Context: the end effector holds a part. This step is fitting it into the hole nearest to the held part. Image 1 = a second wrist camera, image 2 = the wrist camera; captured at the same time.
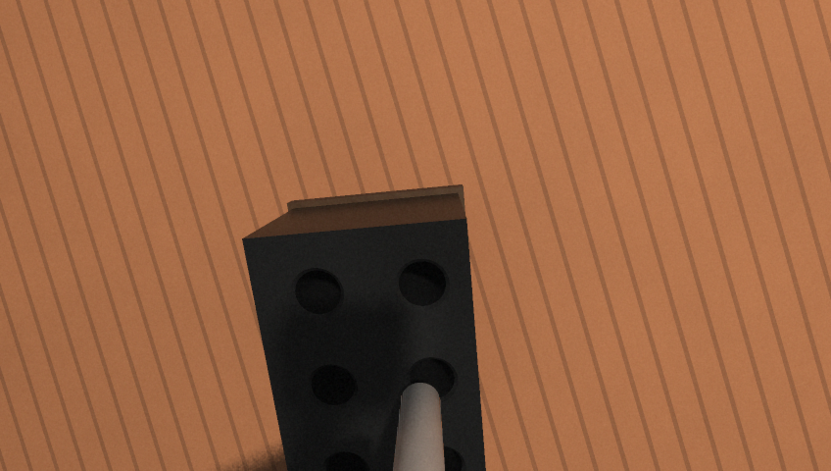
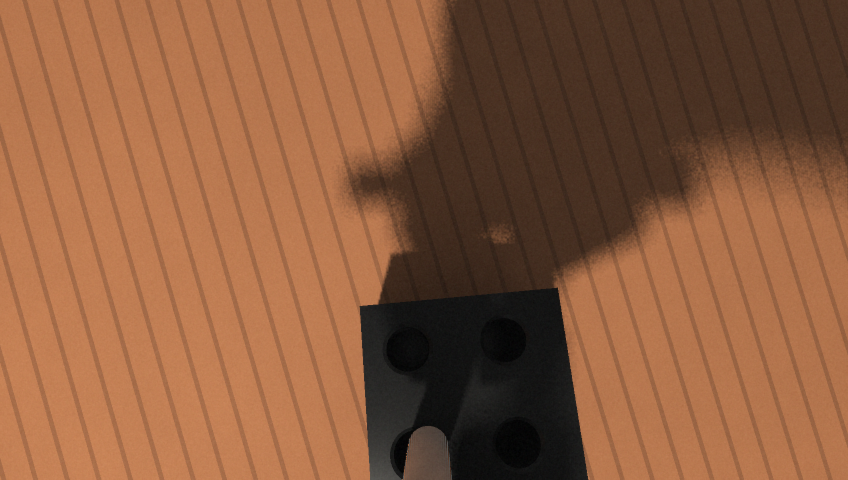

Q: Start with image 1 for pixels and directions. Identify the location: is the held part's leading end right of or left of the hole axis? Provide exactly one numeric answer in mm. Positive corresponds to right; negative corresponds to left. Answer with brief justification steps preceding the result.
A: Tip at x=420, y=399, hole at x=432, y=380
Gap along the axis ≈ 4.7 mm
Pushed straight in, it lands at x=420, y=390
Its miss has a component of 10.9 px left
Scale that way ≈ 3.26 px/mm
Offset = 10.9 / 3.26 = 3.3 mm
Final answer: -3.3
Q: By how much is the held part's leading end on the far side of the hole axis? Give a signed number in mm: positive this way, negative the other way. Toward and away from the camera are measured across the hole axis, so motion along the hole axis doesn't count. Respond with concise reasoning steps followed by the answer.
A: Image 1: tip at x=420, y=399, hole at x=432, y=380
Image 2: tip at x=428, y=445, hole at x=416, y=454
Let g be the gap along the axis, d the offset away from image 1's camera, and s the offset to the right in image 1
s ≈ -3.4 mm
In image 1 it looks 5.4 mm out along the axis: 0.52 g + 0.85 d + 0.02 s = 5.4
In image 2 it looks -2.6 mm out along the axis: 0.21 g - 0.98 d + 0.02 s = -2.6
Solving: g = 4.7 mm, d = 3.6 mm
Final answer: 3.6
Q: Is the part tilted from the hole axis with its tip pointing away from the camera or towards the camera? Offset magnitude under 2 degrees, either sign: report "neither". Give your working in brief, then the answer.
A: If it were straight, the part would be seen about 34° from end-on
It's seen about 27° from end-on
Its rear end leans 34 - 27 = 7° towards the camera, so its tip points away from the camera
Final answer: away
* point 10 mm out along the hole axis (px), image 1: x=431, y=400
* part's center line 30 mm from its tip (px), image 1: x=419, y=463
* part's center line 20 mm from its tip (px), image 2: x=427, y=472
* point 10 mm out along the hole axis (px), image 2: x=416, y=463
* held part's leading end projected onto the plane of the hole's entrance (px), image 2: x=427, y=442
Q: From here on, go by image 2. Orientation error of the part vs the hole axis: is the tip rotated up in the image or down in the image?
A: up
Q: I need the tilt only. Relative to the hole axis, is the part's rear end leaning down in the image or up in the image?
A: down
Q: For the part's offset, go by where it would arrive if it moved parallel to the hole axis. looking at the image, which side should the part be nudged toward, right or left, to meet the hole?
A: left
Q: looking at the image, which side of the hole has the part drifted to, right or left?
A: right
